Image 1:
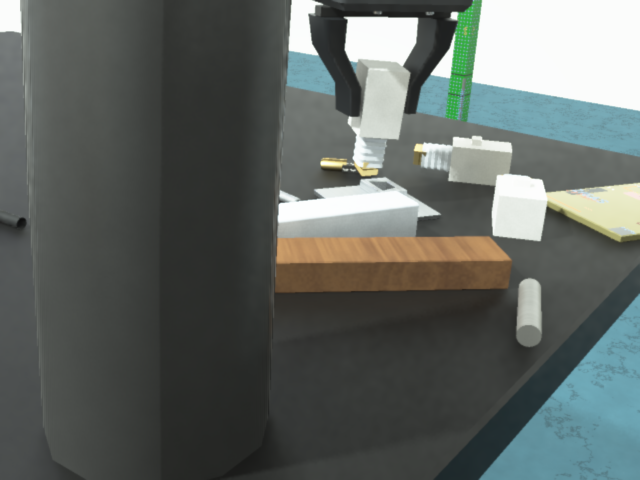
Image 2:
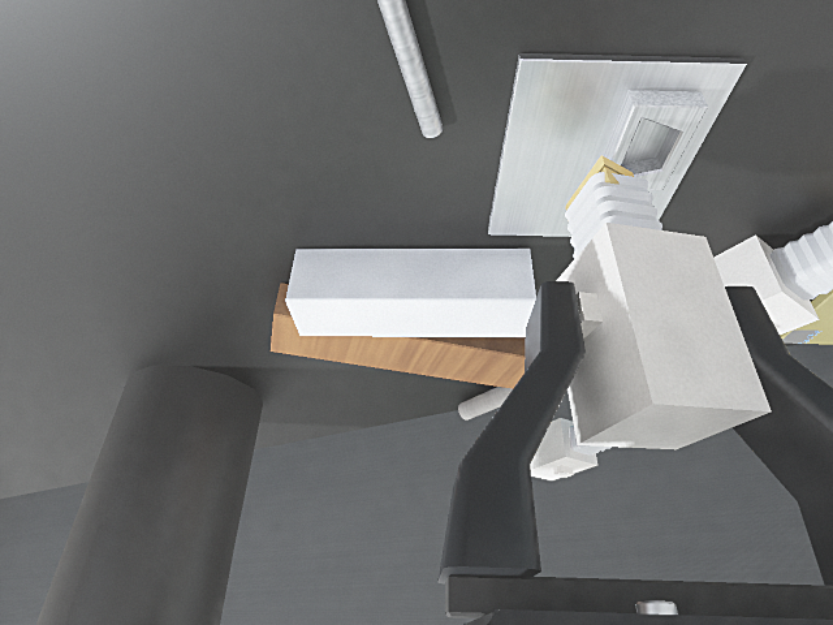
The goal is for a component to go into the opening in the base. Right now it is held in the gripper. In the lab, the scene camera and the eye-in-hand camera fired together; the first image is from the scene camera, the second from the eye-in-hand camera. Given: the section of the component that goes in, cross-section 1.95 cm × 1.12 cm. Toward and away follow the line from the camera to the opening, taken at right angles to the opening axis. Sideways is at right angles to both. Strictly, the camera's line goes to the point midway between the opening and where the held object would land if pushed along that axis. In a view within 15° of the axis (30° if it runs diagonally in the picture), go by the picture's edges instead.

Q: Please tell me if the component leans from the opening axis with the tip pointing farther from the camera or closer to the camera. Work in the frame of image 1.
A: farther
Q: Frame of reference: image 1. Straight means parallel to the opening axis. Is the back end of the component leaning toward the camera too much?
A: Yes
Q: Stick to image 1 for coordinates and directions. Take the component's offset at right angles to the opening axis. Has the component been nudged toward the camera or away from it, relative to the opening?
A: Toward it
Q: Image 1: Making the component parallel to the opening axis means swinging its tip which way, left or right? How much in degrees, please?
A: right, 4 degrees
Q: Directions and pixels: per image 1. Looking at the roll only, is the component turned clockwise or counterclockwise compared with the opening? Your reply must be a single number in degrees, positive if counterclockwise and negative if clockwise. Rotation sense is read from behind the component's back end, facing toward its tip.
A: -13
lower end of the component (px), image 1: [366, 171]
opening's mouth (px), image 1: [383, 184]
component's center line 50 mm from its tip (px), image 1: [378, 94]
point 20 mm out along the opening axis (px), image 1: [386, 154]
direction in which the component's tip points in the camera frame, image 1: [-0.13, 0.90, 0.41]
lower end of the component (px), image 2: [600, 183]
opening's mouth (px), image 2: [649, 151]
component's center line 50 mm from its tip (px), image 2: [645, 351]
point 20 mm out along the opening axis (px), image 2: [667, 202]
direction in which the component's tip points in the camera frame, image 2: [-0.02, -0.87, 0.50]
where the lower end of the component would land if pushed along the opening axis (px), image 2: [594, 157]
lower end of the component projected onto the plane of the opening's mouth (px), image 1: [364, 187]
